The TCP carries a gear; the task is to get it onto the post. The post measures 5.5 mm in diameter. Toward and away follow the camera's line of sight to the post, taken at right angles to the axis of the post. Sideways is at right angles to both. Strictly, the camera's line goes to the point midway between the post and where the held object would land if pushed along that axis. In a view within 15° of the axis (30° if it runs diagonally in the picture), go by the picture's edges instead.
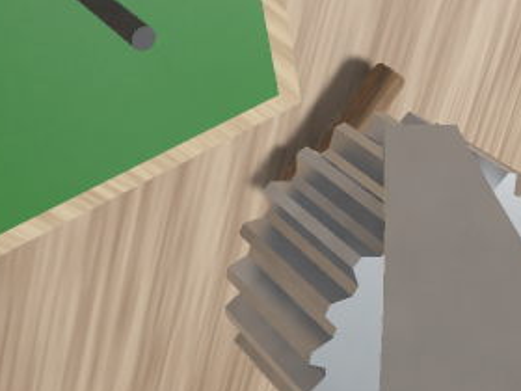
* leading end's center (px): (354, 248)
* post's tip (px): (143, 38)
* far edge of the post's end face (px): (152, 46)
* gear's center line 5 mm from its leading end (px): (374, 264)
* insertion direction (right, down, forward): [-0.56, -0.41, 0.72]
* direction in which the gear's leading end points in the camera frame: [-0.56, -0.39, 0.73]
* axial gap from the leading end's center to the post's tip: 72.9 mm
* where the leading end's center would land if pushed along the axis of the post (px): (146, 69)
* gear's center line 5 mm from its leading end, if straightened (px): (374, 265)
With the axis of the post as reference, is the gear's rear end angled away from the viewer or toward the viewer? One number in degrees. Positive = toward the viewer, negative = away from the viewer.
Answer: 1
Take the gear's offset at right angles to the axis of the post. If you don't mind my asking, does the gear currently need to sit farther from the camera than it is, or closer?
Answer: closer
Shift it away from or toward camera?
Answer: Toward
